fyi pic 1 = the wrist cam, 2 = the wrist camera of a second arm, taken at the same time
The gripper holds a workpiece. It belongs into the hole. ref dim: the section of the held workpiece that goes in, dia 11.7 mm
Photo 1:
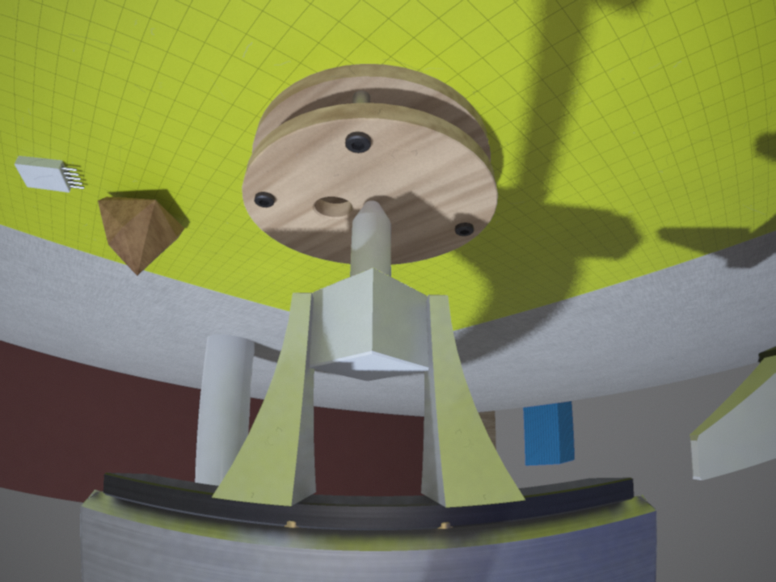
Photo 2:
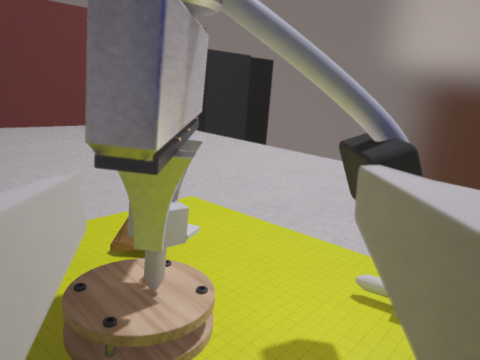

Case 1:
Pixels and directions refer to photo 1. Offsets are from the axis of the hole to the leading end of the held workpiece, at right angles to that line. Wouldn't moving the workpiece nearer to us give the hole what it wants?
No

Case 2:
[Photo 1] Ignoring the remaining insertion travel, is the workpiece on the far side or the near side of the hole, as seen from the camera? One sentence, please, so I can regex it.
It is on the near side.

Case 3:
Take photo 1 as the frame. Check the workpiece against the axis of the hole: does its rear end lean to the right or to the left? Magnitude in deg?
0°

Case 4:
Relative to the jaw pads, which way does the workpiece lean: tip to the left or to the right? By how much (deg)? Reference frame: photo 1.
0°

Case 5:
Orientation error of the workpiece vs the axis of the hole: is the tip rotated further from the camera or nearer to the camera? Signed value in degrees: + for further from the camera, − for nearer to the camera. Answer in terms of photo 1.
2
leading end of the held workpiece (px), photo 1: (371, 205)
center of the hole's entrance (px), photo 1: (333, 208)
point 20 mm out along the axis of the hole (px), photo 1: (328, 263)
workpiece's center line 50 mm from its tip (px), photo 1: (369, 362)
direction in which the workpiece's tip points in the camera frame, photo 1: [0.00, -0.91, 0.41]
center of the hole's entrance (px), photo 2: (149, 280)
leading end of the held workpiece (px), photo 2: (153, 288)
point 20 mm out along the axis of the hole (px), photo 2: (149, 249)
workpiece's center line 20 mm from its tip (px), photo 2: (155, 256)
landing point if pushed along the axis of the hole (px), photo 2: (153, 291)
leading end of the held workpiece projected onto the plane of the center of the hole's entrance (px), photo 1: (372, 200)
